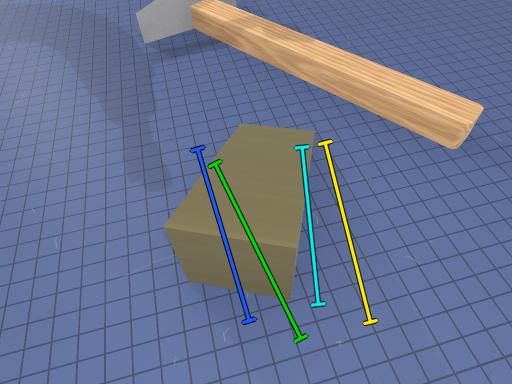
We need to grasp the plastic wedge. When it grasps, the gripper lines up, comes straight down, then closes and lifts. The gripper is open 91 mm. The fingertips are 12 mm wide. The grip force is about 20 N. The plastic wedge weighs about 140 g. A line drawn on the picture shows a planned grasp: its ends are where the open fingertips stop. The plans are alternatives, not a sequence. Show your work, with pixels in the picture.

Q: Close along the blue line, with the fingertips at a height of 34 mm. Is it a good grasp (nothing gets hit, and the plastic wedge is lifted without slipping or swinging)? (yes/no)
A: Open fingertips: [197, 149] and [249, 320]
Way in: clear.
The fingers overlap it by 14 mm from their tips.
They meet a corner or a slope.
That's too steep for friction to hold.
Answer: no

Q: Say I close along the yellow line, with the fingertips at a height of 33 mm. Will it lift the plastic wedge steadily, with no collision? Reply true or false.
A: Open fingertips: [325, 142] and [370, 322]
Way in: clear.
Between the pads: nothing. They close 8 mm to the side of it.
Answer: false
